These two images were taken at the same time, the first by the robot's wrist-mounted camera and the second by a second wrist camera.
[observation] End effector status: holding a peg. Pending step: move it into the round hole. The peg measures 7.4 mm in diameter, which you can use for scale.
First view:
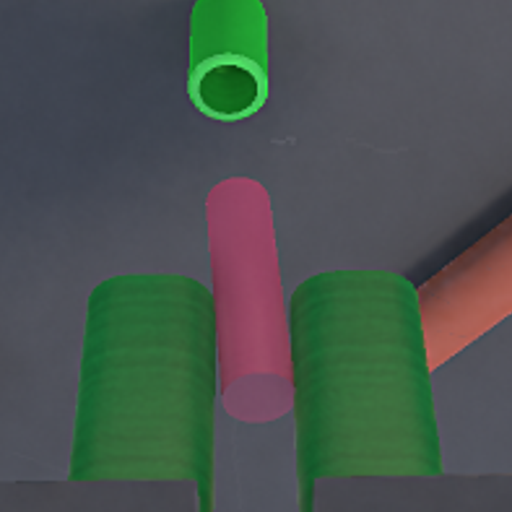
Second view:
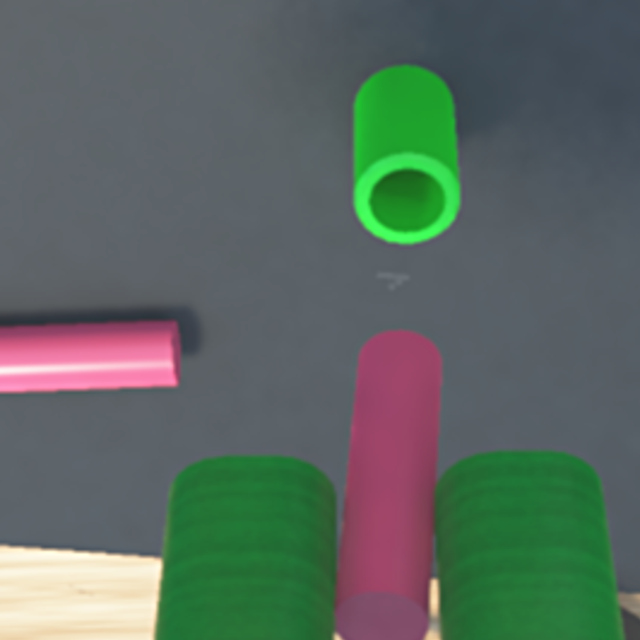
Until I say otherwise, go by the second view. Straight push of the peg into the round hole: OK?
No. Swing the peg's rear end 4° right, pivoting on its leading end. Shift the peg 1.2 mm right and 0.7 mm toward the camera. Then guide it straight in.
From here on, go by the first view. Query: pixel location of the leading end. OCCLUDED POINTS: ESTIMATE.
[237, 202]
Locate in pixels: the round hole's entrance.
[228, 89]
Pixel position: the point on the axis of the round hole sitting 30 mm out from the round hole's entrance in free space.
[228, 243]
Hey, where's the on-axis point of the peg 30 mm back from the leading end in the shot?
[258, 392]
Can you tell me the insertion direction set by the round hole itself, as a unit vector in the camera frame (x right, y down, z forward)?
[0.00, -0.71, 0.71]
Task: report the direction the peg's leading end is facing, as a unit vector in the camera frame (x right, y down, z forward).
[-0.07, -0.70, 0.71]
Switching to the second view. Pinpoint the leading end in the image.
[400, 362]
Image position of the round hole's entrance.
[407, 201]
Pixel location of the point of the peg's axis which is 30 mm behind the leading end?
[381, 617]
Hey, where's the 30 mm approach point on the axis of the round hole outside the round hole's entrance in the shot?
[414, 402]
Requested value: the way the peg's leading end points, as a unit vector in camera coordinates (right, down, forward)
[0.06, -0.71, 0.70]
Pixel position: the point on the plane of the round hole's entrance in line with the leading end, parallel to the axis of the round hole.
[395, 207]
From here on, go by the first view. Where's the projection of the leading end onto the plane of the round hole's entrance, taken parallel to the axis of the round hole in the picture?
[237, 84]
